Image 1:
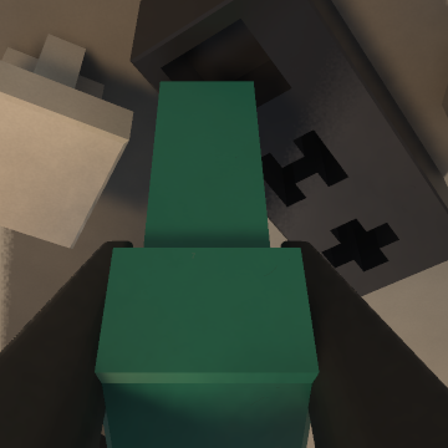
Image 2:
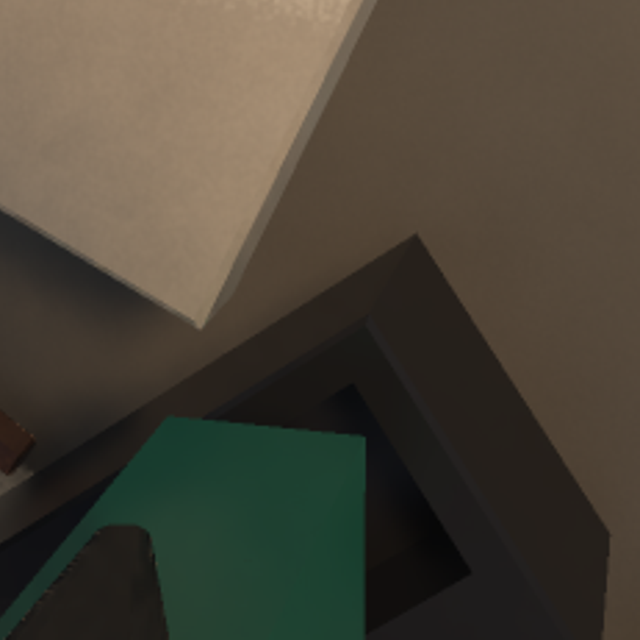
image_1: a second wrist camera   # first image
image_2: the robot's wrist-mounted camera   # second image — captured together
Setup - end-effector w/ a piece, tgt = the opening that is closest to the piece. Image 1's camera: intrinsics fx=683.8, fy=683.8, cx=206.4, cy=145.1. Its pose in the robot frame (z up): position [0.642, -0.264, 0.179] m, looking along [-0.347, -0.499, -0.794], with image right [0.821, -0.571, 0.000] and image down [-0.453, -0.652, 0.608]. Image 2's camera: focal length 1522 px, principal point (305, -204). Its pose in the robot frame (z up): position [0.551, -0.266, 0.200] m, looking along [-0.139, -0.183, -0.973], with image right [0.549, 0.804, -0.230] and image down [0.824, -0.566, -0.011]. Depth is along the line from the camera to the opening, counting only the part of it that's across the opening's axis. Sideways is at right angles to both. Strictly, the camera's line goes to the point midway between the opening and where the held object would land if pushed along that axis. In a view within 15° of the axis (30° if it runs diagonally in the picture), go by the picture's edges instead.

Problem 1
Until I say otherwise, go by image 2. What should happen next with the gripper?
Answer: Turn the piece 35° counterclockwise, as seen from its tail end. Shift the piece 5.7 mm right and 2.7 mm farther from the camera. Then push it straight in.
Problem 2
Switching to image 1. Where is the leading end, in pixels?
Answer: (206, 119)
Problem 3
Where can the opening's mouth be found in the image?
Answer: (226, 78)
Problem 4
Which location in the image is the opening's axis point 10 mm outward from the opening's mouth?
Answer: (227, 100)
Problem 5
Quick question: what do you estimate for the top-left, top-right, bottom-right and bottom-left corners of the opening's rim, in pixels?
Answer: (160, 67), (240, 18), (292, 88), (214, 131)
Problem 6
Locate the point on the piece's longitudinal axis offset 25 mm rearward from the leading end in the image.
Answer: (206, 188)
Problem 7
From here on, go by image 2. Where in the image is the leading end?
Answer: (264, 529)
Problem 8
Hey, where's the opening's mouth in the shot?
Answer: (325, 528)
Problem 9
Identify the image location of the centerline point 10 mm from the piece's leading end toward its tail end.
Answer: (237, 576)
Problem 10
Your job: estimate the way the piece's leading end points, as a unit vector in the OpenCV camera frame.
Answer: [0.23, 0.01, 0.97]
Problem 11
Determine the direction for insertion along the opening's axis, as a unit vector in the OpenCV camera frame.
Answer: [0.23, 0.01, 0.97]
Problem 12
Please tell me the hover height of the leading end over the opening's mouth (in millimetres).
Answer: 12.1
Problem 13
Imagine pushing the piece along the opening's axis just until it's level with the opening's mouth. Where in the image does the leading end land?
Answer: (292, 479)
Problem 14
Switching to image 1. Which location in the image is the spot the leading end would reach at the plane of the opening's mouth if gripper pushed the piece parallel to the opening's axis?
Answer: (206, 91)
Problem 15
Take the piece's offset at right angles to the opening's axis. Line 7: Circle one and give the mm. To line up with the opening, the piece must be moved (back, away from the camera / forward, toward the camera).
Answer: Forward, toward the camera, 3.8 mm
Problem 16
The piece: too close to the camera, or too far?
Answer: Too far
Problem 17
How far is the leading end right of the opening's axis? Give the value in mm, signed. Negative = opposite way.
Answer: -5.1
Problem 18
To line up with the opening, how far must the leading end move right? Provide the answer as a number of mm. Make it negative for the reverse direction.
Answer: 5.1
